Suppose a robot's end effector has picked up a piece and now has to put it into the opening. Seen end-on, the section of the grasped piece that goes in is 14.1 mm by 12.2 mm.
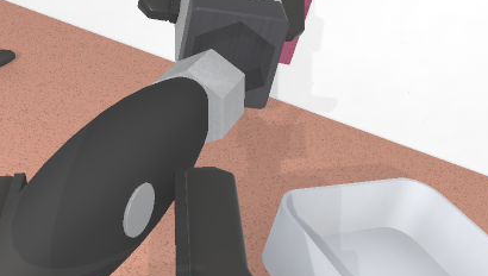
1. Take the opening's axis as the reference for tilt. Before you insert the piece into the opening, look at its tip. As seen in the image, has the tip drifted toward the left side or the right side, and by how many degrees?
The right side, 27 degrees
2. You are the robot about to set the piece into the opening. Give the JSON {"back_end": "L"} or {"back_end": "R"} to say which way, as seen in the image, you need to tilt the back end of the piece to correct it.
{"back_end": "R"}
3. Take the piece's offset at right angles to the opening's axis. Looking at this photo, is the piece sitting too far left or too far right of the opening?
It's sitting too far left.
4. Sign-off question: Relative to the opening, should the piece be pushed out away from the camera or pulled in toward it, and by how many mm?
In toward the camera, 0.7 mm
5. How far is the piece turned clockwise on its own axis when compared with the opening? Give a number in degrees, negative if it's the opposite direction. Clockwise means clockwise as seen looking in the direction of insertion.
-12
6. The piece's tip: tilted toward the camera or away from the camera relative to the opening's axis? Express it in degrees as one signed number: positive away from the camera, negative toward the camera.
+10
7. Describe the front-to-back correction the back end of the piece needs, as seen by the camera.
Leaning away from the camera
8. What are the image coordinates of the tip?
(212, 84)
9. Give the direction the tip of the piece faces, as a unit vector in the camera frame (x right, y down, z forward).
[0.47, -0.37, 0.80]
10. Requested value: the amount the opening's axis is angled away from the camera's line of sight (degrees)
32 degrees
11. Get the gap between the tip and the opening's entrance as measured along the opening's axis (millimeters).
5.4 mm
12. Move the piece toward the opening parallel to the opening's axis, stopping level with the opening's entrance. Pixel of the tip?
(210, 67)
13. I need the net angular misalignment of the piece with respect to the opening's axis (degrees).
29 degrees
